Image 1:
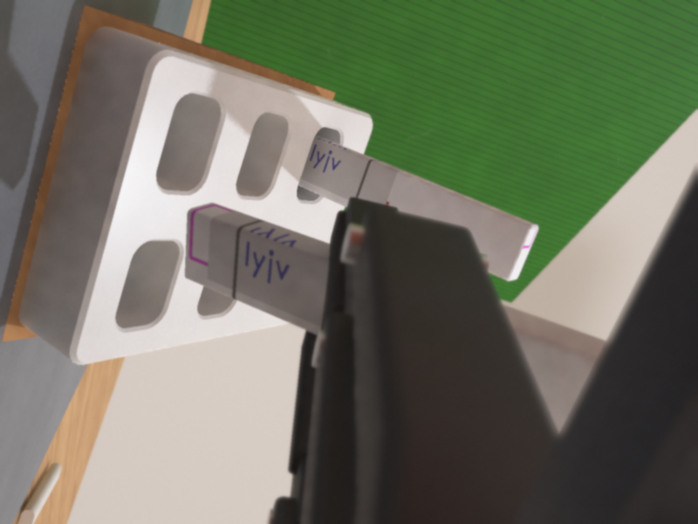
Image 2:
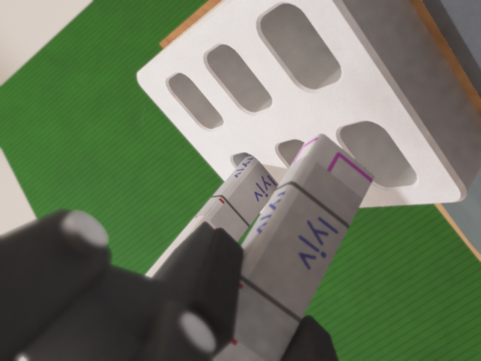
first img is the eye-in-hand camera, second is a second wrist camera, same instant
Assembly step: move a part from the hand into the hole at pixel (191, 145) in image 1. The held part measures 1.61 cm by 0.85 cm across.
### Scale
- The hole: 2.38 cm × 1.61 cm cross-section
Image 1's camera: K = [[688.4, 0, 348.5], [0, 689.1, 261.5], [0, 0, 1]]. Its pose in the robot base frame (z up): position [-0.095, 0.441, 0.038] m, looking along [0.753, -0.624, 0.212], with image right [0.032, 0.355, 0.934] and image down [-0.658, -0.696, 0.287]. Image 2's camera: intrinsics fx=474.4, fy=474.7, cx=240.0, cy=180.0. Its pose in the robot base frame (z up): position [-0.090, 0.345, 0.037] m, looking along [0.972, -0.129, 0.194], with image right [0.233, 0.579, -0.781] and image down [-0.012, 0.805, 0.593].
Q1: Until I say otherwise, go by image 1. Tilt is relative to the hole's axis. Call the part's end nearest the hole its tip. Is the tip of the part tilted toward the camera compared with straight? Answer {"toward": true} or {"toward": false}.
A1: {"toward": false}
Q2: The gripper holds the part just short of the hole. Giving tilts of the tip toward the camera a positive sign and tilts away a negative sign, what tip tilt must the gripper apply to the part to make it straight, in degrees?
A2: +1.7°
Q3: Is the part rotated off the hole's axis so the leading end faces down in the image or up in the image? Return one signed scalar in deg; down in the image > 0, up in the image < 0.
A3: 5.8
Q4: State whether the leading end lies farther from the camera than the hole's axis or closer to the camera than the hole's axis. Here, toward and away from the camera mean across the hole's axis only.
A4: closer
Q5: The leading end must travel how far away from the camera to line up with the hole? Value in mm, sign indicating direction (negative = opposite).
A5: 7.4
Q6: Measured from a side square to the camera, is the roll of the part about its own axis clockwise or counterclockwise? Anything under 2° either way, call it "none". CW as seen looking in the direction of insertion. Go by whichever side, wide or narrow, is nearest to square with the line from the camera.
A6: counterclockwise
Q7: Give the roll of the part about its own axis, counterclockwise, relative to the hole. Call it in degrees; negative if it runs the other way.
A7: 13.4
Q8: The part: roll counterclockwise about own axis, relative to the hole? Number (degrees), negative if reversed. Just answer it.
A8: 13.4
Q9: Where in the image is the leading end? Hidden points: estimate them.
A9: (198, 240)
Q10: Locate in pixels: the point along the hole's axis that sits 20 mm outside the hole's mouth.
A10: (254, 174)
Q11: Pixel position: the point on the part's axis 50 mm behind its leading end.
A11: (400, 318)
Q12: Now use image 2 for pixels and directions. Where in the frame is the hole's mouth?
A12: (376, 157)
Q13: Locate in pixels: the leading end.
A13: (339, 158)
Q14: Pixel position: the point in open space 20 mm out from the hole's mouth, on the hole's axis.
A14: (341, 210)
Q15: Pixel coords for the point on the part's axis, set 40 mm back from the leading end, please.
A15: (251, 314)
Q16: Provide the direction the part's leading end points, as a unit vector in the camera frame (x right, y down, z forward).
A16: [0.51, -0.76, 0.40]
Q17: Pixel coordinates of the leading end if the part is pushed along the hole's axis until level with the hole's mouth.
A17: (379, 103)
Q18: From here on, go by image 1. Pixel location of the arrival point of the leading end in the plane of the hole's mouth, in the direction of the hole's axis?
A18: (136, 206)
